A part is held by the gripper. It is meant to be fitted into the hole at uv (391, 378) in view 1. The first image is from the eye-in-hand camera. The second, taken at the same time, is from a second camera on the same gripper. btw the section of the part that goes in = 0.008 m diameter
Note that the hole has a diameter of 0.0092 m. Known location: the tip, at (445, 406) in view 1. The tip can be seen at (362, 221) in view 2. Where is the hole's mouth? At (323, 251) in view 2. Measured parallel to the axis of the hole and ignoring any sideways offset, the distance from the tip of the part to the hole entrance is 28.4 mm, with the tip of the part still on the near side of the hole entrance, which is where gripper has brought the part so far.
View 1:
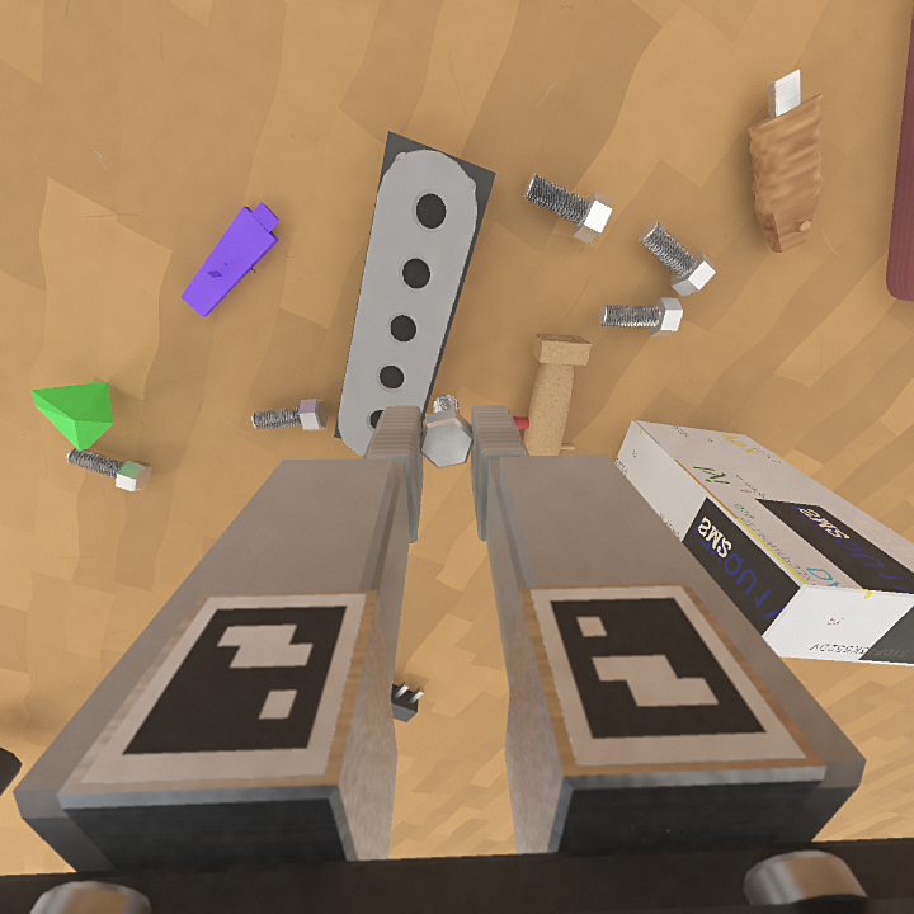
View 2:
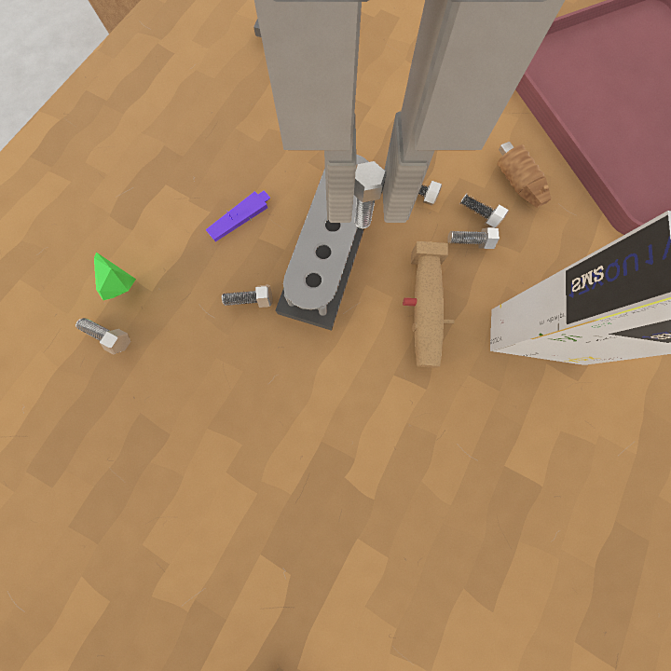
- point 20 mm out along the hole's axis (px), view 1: (384, 397)
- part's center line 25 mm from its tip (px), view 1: (446, 438)
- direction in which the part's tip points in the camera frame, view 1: [-0.03, -0.44, 0.90]
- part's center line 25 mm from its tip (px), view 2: (368, 181)
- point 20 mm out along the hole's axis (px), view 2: (321, 231)
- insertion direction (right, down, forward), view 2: [0.00, 0.21, 0.98]
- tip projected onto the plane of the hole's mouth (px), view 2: (357, 251)
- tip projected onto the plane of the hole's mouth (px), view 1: (445, 377)
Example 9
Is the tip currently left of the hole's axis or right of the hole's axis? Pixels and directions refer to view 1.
right
